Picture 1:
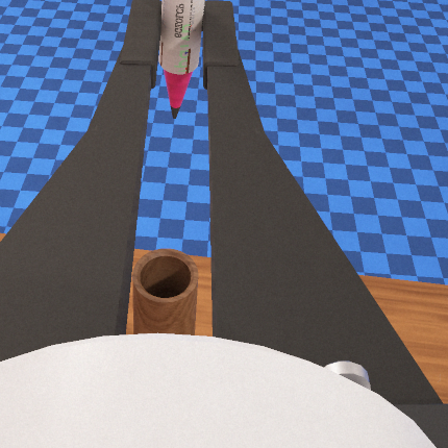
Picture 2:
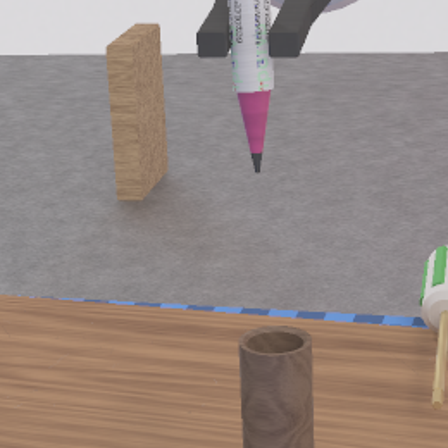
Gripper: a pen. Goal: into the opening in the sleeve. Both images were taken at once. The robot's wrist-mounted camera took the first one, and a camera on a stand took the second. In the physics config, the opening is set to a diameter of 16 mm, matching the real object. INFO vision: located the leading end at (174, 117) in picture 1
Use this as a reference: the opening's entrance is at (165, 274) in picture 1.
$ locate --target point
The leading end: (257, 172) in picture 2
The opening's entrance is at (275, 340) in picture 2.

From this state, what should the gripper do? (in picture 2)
Tilt the pen's top 7.9 degrees toward the camera, pivoting on its leading end. Move the pen 3 mm right and 11 mm away from the camera. Then guide it straight in.
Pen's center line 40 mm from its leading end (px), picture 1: (183, 5)
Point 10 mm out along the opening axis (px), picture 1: (166, 252)
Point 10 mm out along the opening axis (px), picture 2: (274, 307)
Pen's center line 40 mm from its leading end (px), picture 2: (250, 17)
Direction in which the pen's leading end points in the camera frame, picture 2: [0.08, 0.96, 0.27]
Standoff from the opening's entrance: 53 mm
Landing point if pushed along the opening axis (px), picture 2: (263, 357)
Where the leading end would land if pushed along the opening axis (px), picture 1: (171, 244)
